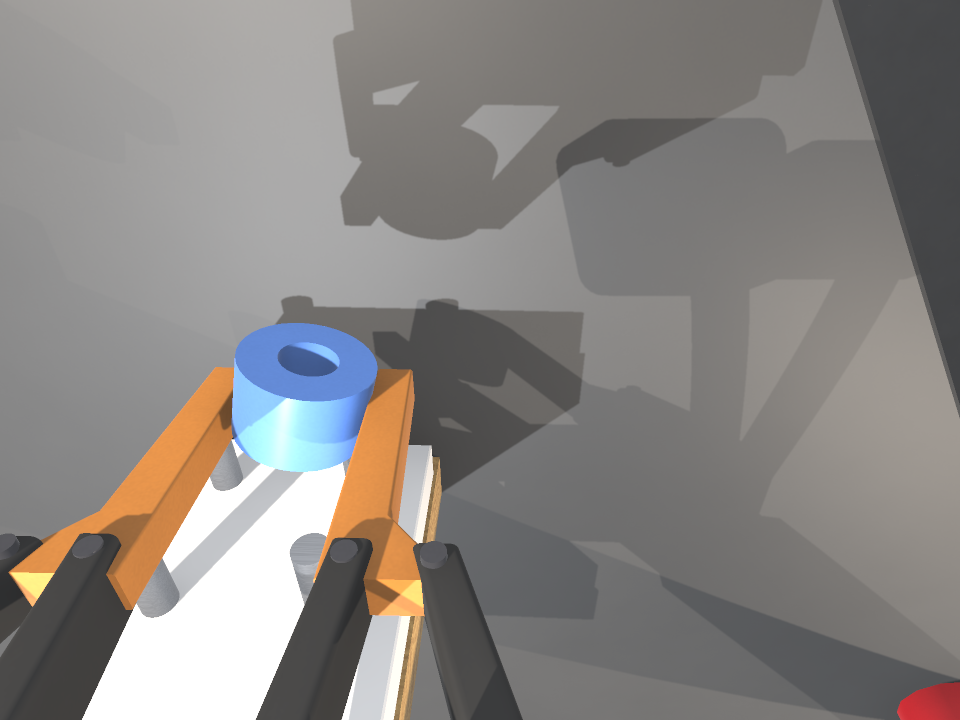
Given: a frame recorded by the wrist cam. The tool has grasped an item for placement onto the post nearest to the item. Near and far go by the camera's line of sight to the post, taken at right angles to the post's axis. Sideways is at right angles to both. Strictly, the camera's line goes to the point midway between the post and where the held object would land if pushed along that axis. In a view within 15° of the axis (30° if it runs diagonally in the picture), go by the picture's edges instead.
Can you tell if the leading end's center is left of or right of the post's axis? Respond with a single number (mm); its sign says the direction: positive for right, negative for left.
5
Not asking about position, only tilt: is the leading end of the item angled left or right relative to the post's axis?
left
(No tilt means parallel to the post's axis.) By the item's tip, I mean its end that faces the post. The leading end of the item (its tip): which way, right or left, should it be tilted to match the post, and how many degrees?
Right, 15°
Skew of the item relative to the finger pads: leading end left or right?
left
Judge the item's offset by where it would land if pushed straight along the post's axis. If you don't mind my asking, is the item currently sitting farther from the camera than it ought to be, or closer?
farther
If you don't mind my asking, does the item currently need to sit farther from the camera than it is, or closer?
closer
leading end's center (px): (300, 427)
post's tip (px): (310, 548)
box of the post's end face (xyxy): [289, 532, 330, 565]
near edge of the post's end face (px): (313, 563)
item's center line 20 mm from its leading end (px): (308, 362)
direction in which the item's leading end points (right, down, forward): [-0.26, 0.81, 0.52]
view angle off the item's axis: 49°
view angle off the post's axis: 41°
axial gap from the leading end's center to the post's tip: 34 mm
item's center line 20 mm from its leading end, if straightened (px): (284, 361)
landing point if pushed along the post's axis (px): (321, 520)
